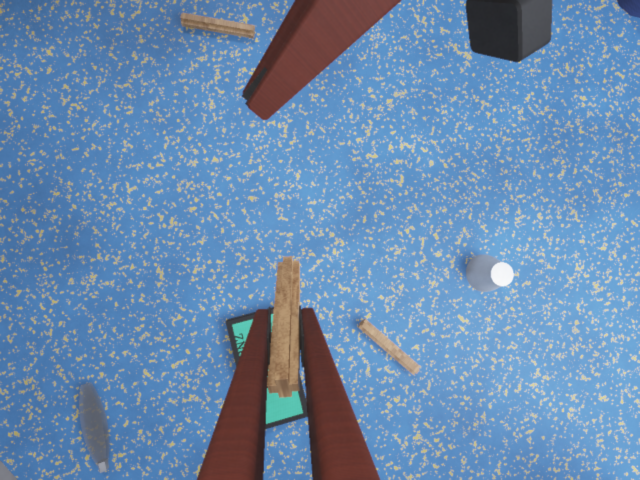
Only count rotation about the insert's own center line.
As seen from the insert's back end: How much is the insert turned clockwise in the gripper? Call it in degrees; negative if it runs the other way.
-7
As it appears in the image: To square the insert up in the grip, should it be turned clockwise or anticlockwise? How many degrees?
7° clockwise
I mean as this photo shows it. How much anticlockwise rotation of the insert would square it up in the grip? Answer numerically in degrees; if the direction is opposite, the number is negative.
-7
